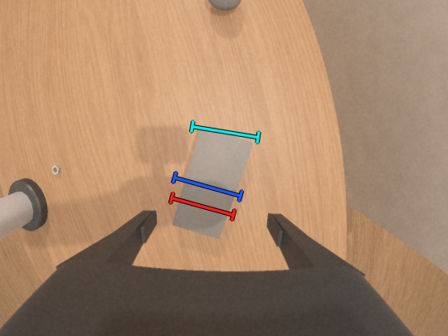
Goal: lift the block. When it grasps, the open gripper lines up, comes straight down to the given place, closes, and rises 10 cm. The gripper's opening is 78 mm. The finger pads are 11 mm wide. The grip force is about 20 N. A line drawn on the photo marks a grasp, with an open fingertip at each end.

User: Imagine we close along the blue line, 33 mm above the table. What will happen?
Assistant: It's held firmly, and lifts cleanly.
